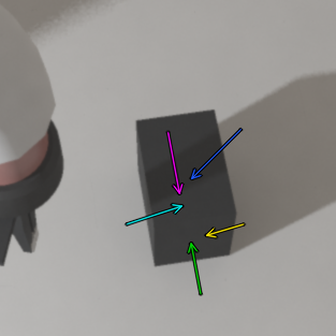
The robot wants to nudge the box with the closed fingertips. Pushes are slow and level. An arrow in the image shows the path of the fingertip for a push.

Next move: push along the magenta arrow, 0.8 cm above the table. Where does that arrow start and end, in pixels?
From (168, 132) to (179, 193)

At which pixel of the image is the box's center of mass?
(183, 189)

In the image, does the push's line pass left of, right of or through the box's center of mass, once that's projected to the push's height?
Through it

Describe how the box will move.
It slides along with almost no turn.
